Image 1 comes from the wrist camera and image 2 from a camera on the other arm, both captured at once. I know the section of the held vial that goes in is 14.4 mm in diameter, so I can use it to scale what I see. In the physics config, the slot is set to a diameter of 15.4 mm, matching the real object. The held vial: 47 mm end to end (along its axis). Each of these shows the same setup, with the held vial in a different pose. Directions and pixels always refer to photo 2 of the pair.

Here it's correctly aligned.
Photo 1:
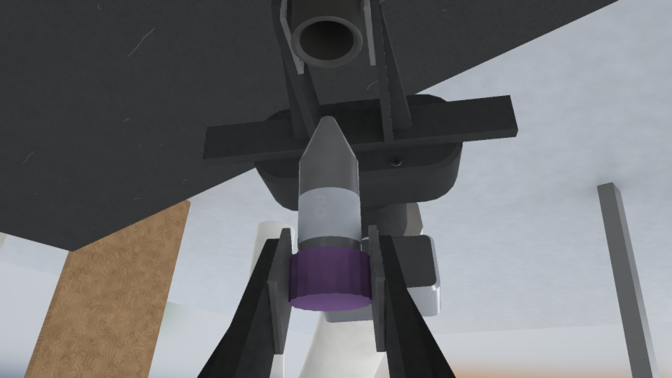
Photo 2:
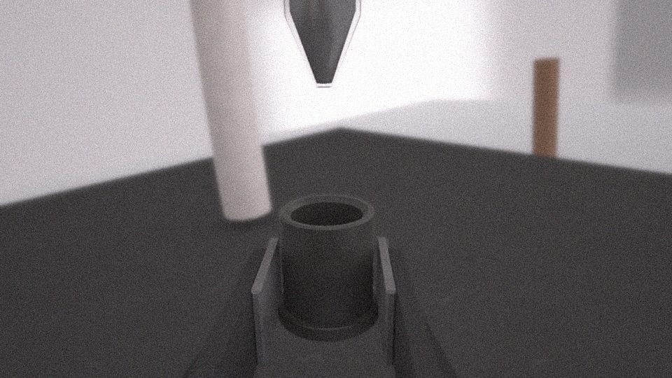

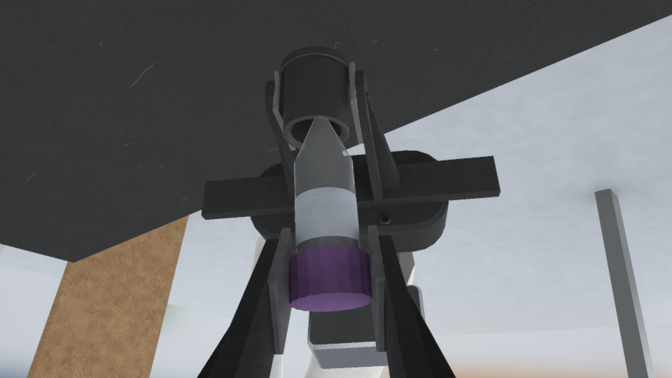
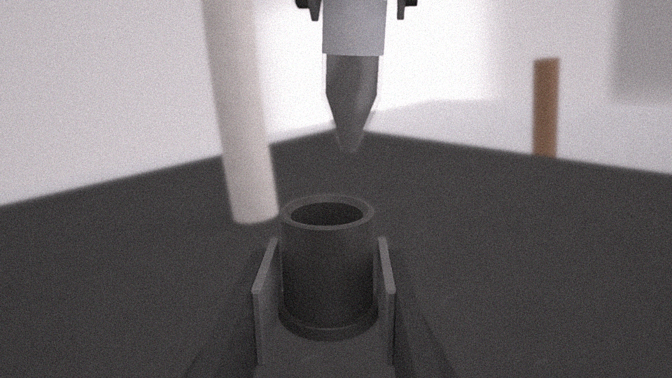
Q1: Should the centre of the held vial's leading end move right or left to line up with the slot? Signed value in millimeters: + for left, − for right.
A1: 5.2

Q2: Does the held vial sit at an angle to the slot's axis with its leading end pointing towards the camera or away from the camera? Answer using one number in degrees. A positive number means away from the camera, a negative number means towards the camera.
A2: 0

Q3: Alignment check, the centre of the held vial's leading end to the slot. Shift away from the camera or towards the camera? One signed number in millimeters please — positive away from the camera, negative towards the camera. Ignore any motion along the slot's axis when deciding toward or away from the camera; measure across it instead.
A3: -18.9

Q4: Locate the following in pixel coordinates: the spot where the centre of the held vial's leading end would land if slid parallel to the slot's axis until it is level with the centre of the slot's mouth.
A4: (348, 181)
